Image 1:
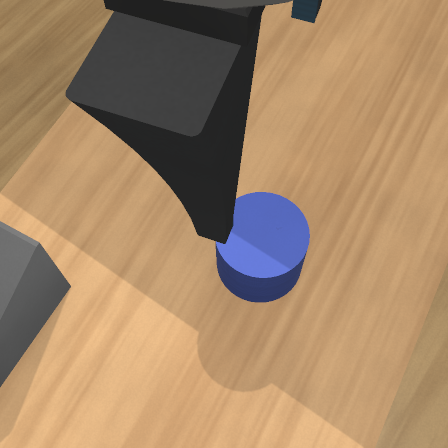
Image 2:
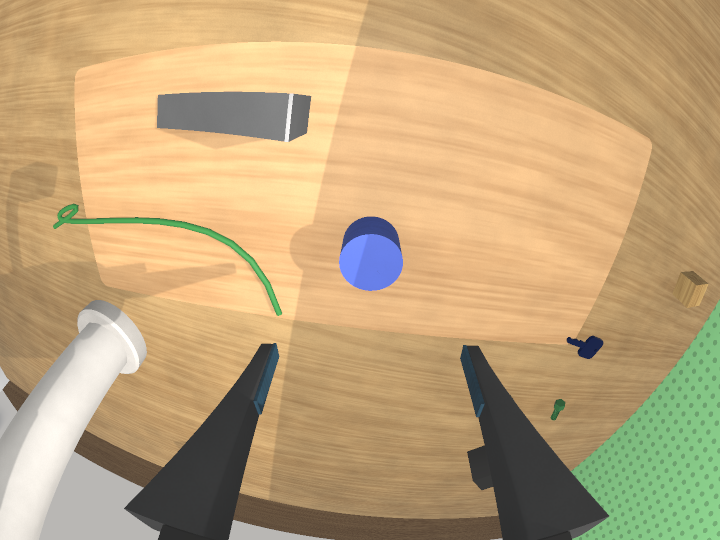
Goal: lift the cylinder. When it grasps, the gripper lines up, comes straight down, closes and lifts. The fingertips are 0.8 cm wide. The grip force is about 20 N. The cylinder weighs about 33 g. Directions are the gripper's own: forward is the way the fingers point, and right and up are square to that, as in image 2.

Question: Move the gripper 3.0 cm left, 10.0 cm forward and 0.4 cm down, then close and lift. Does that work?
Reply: No.

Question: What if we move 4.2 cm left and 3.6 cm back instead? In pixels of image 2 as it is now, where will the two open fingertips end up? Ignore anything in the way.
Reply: (153, 404) and (353, 430)

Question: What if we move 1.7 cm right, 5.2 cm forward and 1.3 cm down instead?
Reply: (334, 304) and (466, 304)

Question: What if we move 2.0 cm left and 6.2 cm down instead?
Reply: (263, 428) and (401, 435)

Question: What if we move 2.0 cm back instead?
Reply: (266, 386) and (472, 388)
